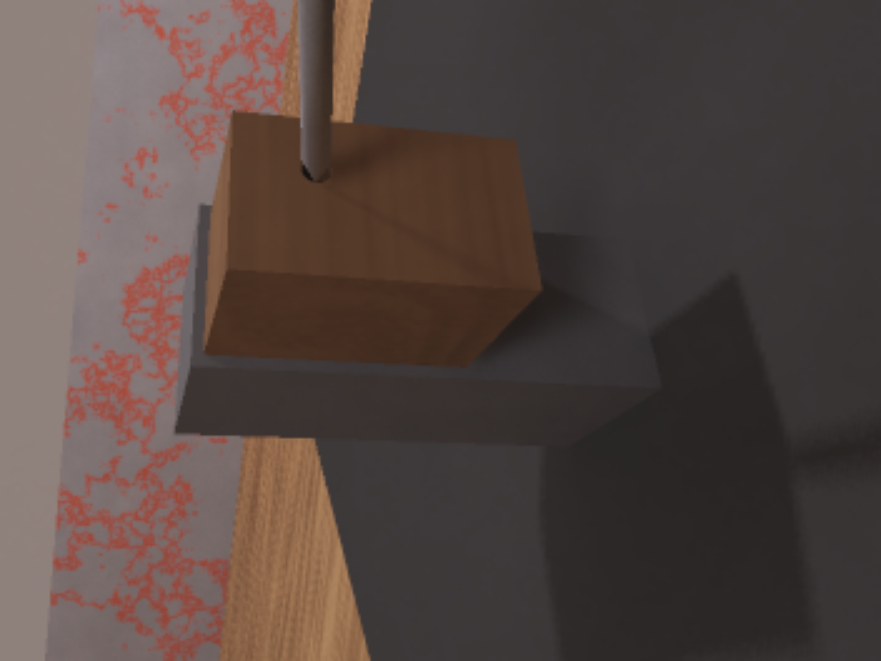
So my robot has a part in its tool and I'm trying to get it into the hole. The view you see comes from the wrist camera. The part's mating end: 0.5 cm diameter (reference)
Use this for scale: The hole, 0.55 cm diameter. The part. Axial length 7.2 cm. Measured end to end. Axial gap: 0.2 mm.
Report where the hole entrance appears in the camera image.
[316, 169]
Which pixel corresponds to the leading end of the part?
[316, 180]
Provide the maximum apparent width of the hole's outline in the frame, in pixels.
31 px
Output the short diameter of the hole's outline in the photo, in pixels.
25 px
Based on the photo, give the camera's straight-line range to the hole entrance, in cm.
15.5 cm
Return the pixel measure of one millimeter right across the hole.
5.6
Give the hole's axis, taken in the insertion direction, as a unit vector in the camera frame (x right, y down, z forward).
[-0.21, 0.53, 0.82]
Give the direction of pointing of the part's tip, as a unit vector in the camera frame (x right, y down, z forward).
[-0.01, 0.52, 0.85]
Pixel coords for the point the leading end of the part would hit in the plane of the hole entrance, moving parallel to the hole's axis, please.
[316, 180]
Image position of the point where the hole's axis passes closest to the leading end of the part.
[316, 169]
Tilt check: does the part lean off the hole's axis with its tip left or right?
right
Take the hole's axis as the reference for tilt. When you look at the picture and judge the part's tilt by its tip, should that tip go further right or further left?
The tip should go further left.
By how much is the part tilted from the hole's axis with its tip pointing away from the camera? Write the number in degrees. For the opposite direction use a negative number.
5
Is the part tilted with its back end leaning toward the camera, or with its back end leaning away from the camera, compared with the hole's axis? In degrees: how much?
toward, 5°
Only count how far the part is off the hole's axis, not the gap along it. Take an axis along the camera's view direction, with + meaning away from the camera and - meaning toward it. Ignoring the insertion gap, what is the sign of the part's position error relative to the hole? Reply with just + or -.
-
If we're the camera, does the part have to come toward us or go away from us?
away from us
